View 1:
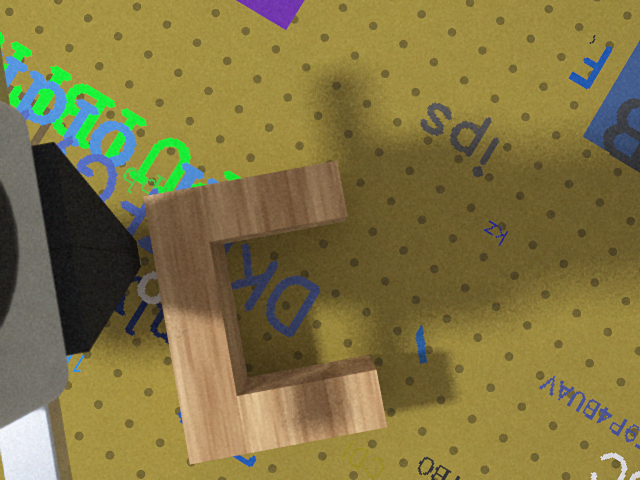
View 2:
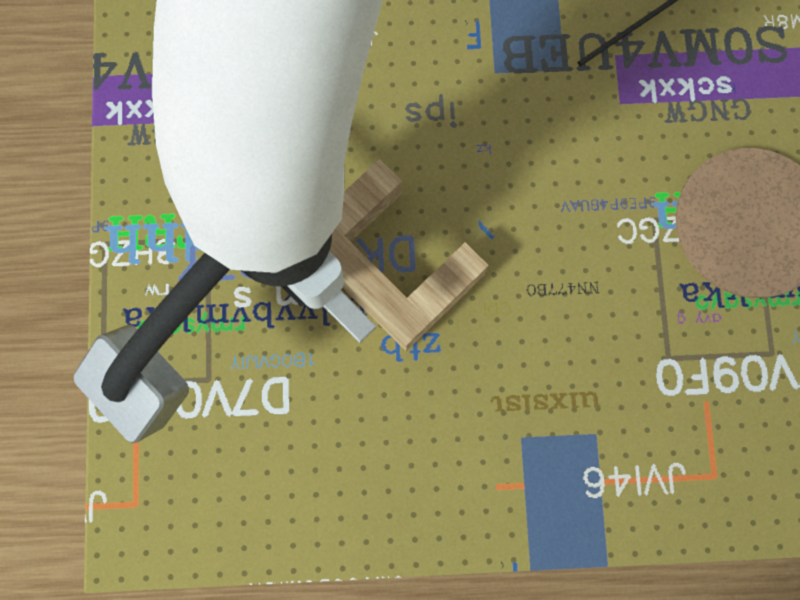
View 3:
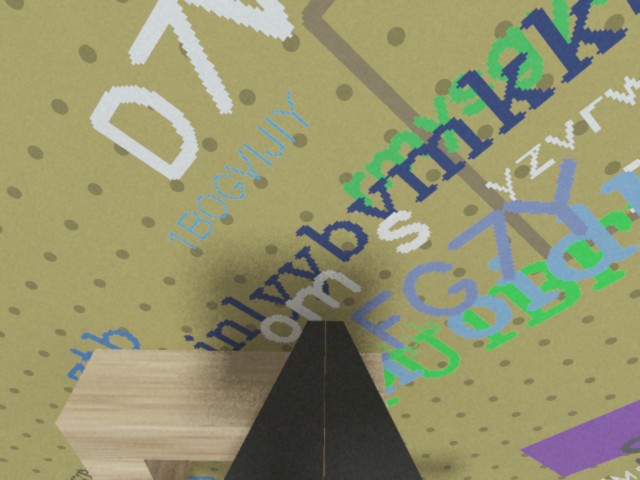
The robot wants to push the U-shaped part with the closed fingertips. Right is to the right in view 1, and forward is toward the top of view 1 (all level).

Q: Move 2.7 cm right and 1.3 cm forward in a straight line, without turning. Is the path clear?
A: No.
